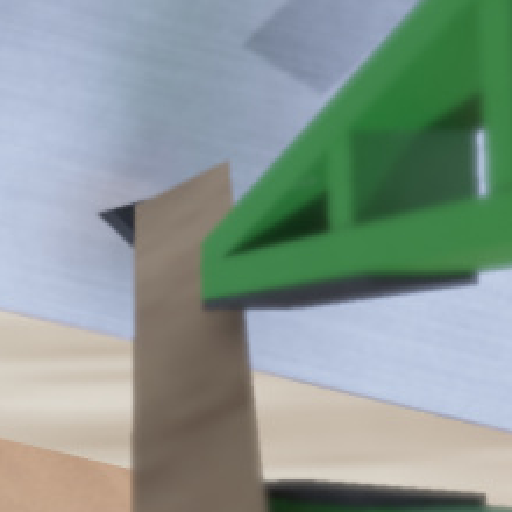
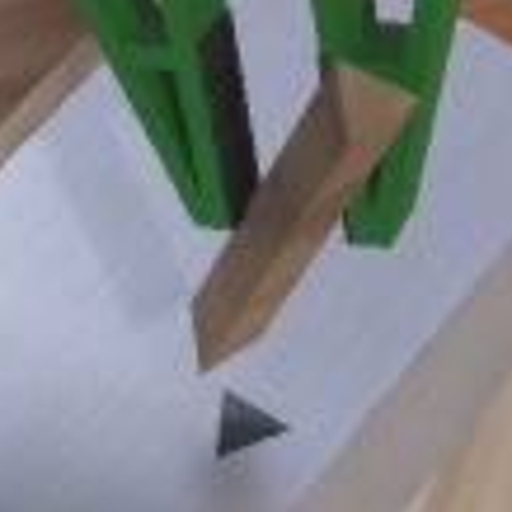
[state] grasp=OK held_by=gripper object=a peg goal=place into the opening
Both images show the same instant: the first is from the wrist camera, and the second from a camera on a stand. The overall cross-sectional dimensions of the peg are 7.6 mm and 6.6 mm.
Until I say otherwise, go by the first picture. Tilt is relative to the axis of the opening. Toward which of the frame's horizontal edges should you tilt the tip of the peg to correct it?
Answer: Toward the bottom edge
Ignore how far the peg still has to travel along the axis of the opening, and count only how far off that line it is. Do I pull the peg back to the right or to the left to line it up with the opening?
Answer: left
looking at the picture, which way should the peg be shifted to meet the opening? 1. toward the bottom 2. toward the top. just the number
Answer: 1
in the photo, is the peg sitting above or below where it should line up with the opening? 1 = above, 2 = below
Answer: 1
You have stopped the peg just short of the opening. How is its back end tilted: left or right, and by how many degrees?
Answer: Left, 6°
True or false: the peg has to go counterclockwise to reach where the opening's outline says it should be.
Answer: False.
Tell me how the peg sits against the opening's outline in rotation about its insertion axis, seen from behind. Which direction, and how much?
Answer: Counterclockwise, 15 degrees
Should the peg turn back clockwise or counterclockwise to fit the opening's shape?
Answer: clockwise
